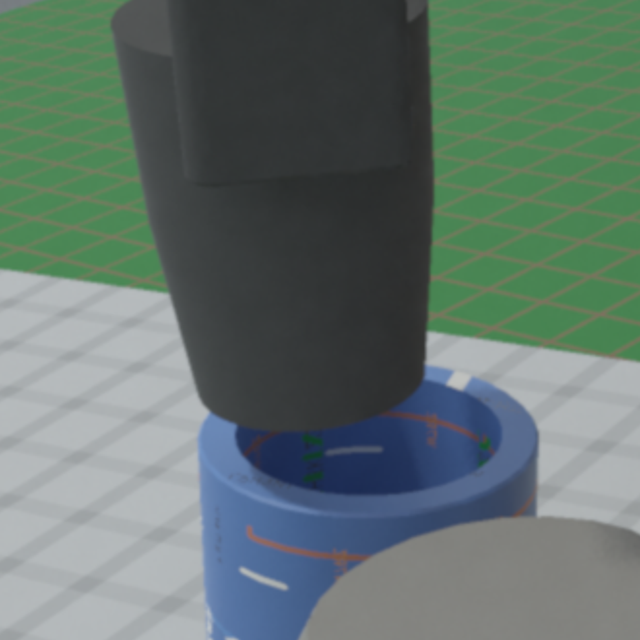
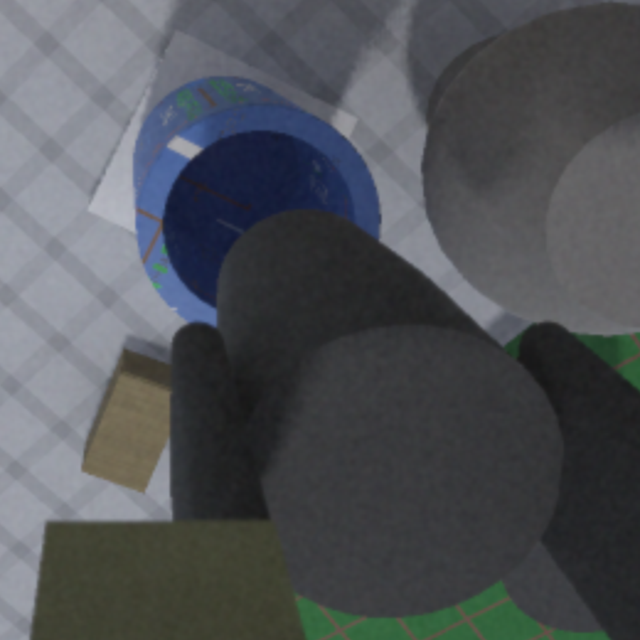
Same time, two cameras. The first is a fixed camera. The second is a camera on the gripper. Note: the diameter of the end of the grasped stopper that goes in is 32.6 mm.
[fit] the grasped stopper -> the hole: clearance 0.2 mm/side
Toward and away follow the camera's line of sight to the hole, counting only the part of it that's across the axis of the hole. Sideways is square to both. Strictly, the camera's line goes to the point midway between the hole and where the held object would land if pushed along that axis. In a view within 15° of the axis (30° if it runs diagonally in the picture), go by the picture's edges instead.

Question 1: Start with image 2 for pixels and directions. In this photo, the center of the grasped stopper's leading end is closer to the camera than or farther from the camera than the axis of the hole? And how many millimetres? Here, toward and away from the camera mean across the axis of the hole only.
9.2 mm farther
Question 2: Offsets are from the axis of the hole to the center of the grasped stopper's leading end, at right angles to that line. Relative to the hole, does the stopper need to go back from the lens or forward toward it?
Forward toward the lens, 9.2 mm.
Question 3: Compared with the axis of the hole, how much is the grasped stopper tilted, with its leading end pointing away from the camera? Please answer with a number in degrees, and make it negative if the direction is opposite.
-4
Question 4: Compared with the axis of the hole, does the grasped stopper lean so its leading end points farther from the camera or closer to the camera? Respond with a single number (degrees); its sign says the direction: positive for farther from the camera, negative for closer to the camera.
-4
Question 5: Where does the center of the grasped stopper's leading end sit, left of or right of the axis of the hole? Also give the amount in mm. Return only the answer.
0.5 mm right
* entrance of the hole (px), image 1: (369, 431)
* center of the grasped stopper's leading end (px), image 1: (311, 377)
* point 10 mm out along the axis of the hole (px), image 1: (368, 358)
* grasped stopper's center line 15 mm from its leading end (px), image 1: (298, 261)
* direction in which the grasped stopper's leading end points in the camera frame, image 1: [0.05, 0.89, 0.46]
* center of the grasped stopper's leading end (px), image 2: (302, 289)
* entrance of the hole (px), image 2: (258, 225)
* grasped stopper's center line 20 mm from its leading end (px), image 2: (334, 353)
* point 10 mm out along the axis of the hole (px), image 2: (269, 243)
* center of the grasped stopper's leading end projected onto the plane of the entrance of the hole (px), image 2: (288, 268)
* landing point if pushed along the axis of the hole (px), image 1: (313, 455)
